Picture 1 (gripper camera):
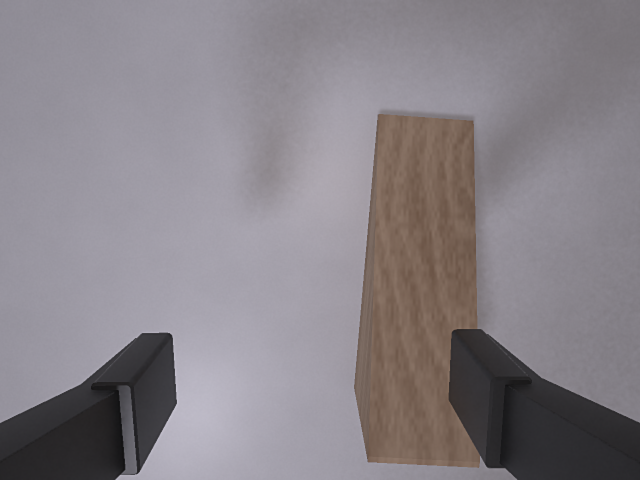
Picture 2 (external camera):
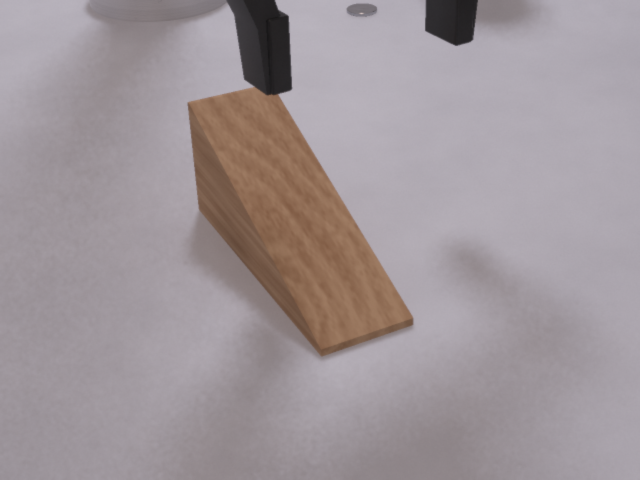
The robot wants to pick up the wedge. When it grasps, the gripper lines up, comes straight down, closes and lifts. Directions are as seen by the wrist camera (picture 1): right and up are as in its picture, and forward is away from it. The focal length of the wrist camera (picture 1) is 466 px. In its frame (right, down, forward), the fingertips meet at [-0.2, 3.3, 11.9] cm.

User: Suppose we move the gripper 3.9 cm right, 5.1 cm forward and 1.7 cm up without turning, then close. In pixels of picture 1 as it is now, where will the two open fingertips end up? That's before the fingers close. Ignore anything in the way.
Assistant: [327, 284] and [518, 282]

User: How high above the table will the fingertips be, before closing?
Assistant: 1.5 cm

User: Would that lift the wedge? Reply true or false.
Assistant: true

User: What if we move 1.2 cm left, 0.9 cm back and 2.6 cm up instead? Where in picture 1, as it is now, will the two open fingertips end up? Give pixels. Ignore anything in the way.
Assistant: [111, 271] and [408, 268]

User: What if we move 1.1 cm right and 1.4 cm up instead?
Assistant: [217, 315] and [491, 312]

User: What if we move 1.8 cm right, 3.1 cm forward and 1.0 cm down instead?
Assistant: [262, 374] and [480, 371]

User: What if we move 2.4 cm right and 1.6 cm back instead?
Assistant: [261, 389] and [575, 385]

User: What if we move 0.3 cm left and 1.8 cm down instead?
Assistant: [162, 439] and [436, 435]

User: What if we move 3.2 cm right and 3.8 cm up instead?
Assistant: [303, 220] and [575, 218]

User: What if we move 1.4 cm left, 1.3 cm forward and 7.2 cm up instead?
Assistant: [140, 102] and [388, 101]
